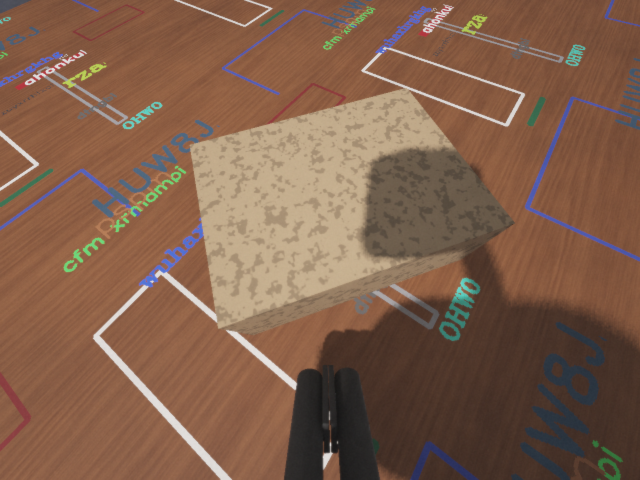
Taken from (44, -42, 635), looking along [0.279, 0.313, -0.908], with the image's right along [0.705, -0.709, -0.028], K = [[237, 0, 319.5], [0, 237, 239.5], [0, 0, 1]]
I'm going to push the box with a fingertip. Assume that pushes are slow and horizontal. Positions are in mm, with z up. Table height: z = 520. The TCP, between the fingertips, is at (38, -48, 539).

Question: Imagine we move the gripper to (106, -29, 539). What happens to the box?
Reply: It slides, and turns counterclockwise by about 25° (seen from above).

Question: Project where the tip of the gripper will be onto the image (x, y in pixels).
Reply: (401, 223)

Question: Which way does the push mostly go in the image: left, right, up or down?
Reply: up

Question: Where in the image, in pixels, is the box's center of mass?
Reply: (333, 205)
